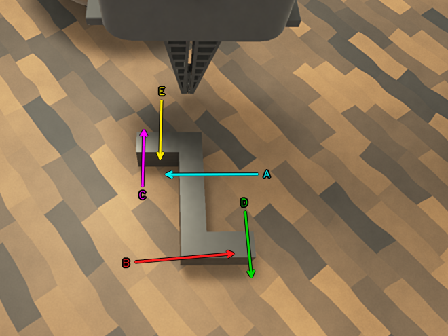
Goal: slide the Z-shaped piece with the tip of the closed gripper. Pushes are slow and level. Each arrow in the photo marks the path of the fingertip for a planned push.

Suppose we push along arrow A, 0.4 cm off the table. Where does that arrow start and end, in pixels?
From (257, 174) to (166, 174)

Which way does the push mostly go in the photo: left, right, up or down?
left

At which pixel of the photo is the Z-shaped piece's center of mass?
(191, 196)

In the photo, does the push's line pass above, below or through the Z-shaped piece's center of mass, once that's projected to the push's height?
Above it

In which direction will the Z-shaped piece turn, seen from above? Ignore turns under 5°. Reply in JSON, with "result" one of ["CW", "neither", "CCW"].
{"result": "CCW"}
